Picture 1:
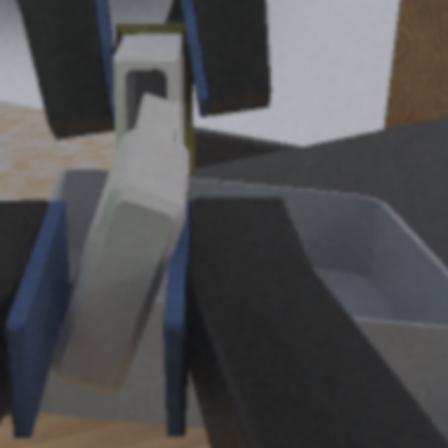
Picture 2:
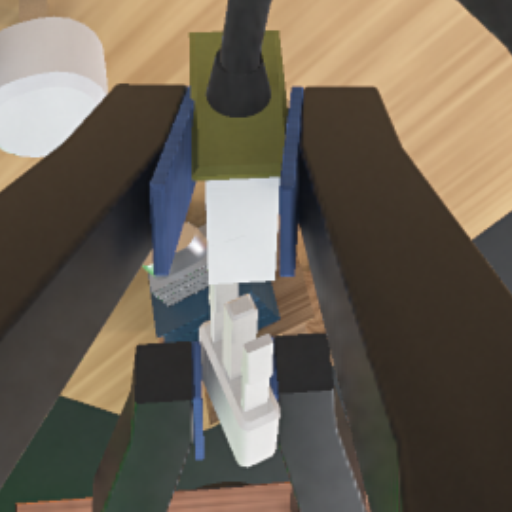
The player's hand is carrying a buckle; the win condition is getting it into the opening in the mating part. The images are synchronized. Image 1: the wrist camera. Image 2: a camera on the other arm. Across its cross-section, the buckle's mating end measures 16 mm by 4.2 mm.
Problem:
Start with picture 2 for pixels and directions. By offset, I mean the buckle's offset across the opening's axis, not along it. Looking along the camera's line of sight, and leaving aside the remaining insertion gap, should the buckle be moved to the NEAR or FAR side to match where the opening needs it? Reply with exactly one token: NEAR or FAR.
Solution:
FAR
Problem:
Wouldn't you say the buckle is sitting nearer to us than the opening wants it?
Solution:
Yes
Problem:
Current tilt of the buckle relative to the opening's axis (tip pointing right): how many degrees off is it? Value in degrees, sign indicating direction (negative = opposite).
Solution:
+0.7
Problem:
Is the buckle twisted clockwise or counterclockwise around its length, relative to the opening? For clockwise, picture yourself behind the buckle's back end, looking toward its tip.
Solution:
clockwise
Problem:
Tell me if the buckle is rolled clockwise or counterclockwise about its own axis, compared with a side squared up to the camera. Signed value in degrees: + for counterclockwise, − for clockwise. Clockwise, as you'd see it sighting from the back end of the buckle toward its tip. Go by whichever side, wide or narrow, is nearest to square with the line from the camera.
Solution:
-25.3
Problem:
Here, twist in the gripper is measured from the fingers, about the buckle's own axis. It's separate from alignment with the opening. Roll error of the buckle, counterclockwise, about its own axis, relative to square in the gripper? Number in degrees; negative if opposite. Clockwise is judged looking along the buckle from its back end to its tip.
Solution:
-20.5
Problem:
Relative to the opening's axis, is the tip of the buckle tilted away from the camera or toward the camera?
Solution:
toward
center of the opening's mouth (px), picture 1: x=147, y=133
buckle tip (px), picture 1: x=142, y=152
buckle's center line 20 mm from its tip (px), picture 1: x=130, y=213
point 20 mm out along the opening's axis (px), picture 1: x=138, y=169
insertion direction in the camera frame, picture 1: [0.04, -0.18, 0.98]
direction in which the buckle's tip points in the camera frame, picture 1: [0.04, -0.27, 0.96]
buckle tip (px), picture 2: x=240, y=305
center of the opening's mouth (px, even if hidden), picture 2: x=238, y=219
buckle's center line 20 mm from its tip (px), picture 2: x=238, y=362
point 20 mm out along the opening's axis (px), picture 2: x=237, y=299
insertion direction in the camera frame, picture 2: [0.06, -0.73, -0.68]
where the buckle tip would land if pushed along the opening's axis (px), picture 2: x=241, y=230
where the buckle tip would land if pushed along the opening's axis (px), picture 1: x=149, y=120
